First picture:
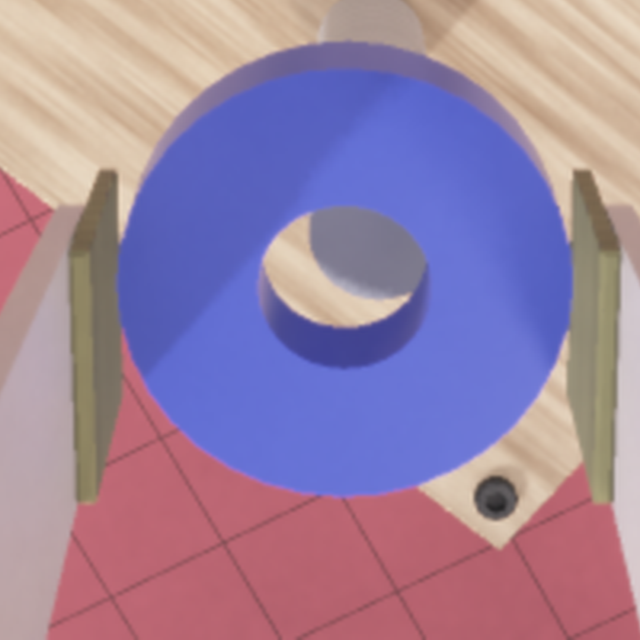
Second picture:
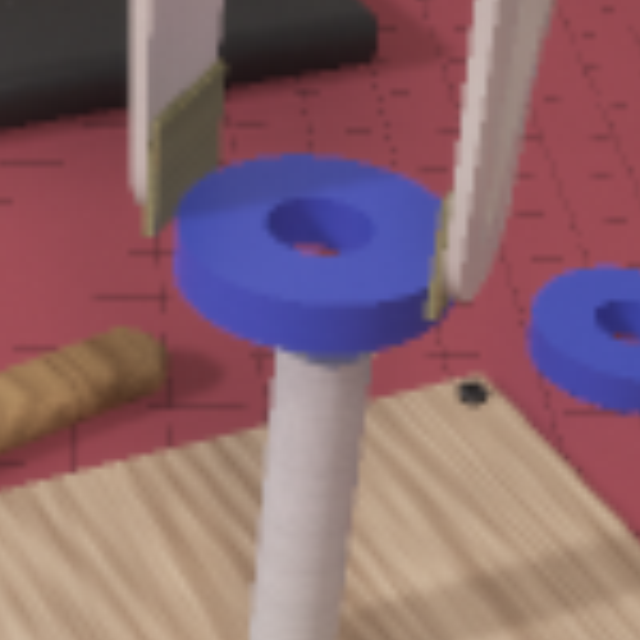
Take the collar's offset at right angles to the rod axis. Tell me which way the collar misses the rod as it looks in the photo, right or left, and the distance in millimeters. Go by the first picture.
Left, 3.1 millimeters

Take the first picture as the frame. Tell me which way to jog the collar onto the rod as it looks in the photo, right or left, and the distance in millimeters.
Right, 3.1 millimeters

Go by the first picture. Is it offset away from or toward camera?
Toward

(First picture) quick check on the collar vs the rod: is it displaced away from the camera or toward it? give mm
toward the camera, 2.0 mm

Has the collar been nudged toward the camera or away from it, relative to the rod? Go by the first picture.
Toward it
